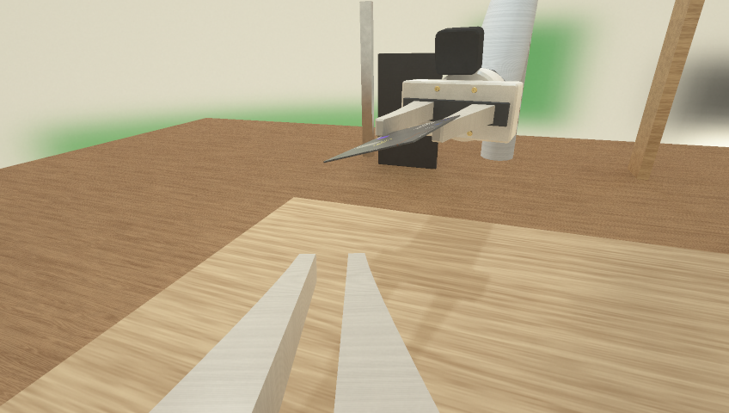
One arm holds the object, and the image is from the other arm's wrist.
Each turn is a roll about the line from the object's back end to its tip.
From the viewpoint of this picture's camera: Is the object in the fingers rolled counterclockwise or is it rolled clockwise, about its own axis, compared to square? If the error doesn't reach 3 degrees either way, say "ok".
counterclockwise

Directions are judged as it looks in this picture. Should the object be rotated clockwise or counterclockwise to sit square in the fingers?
clockwise

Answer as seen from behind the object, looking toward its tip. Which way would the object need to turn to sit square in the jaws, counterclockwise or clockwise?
counterclockwise
